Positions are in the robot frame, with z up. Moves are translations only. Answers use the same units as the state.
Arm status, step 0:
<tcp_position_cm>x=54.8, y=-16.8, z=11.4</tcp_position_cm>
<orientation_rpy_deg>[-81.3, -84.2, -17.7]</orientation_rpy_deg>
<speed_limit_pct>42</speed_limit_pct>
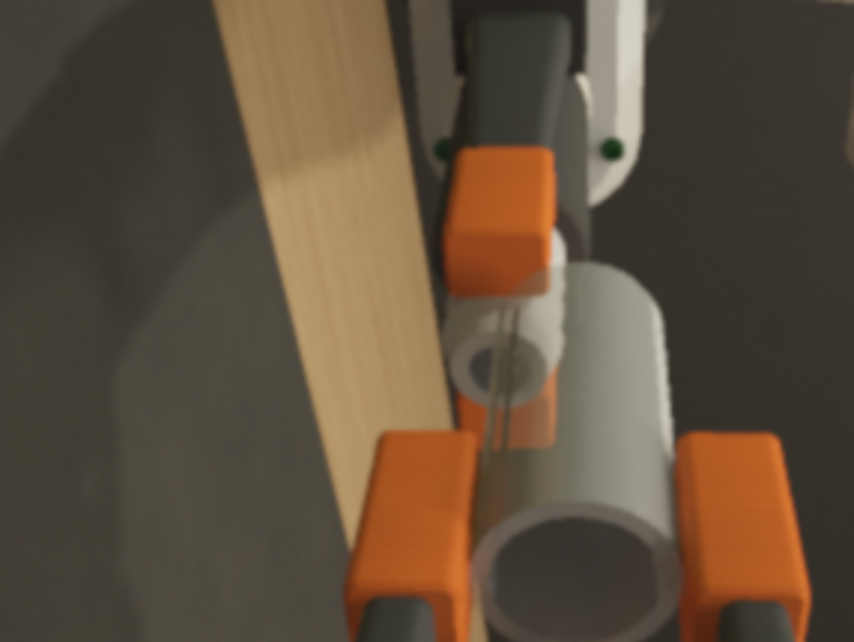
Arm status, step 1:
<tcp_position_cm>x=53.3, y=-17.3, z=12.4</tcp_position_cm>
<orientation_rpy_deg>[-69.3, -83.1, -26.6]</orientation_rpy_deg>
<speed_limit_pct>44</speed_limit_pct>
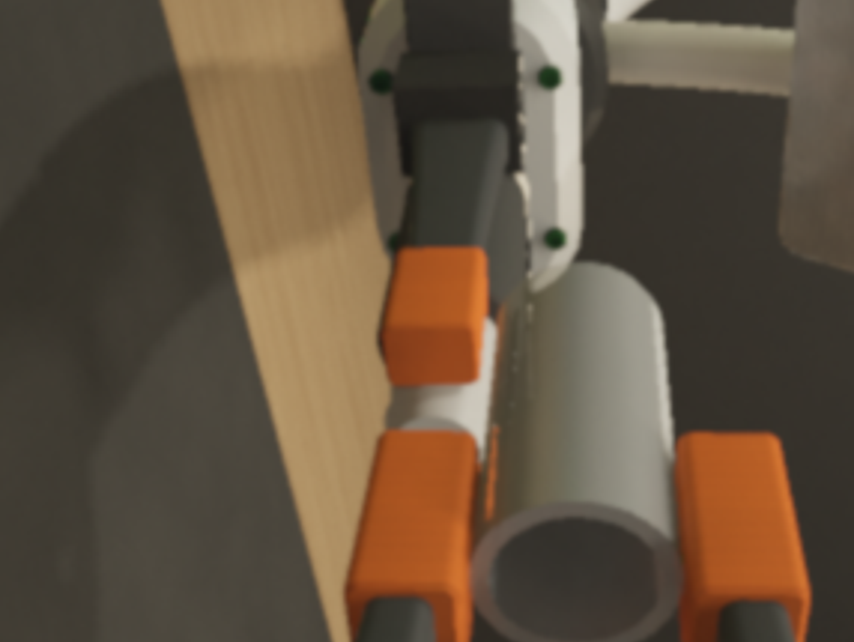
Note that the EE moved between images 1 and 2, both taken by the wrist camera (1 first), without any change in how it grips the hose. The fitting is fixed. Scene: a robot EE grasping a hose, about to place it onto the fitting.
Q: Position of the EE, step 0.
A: x=54.8, y=-16.8, z=11.4
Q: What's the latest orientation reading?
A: [-69.3, -83.1, -26.6]
